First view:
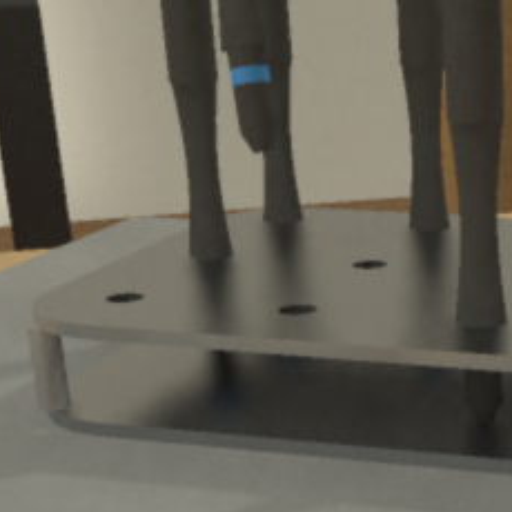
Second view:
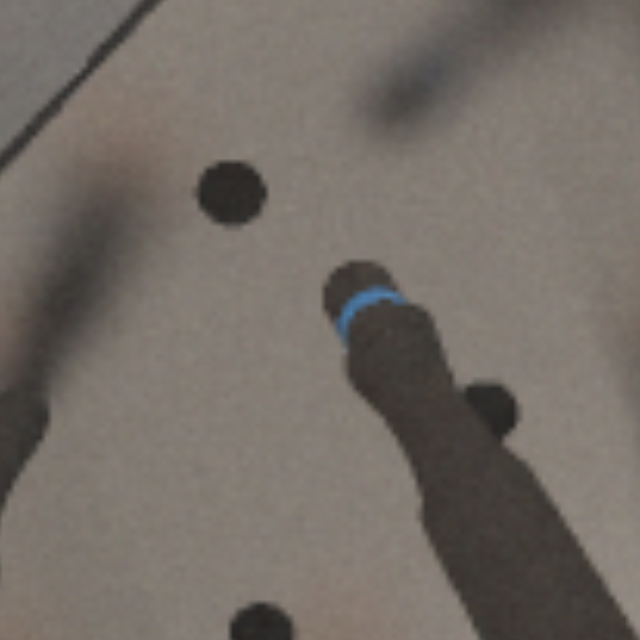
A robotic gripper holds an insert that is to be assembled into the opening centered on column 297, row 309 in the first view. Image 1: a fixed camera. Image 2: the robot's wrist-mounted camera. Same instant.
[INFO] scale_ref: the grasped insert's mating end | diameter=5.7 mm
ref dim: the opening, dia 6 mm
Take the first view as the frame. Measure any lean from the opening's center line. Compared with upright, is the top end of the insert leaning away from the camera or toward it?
away

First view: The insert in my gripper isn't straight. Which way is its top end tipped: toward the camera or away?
Away from the camera.

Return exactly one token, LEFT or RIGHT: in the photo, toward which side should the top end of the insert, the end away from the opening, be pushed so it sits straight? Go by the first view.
RIGHT

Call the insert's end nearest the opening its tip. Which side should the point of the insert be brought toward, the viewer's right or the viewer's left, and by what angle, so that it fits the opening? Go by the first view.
The viewer's left, 4.4°

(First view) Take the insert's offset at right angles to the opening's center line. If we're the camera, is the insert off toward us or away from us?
away from us

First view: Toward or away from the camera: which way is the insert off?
Away from the camera

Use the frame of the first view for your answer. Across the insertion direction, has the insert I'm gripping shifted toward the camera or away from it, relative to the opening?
It has shifted away from the camera.

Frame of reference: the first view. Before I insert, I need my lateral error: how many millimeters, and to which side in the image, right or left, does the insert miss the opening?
3.3 mm, left

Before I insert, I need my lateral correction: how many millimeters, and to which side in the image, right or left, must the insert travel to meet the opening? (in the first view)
3.3 mm, right
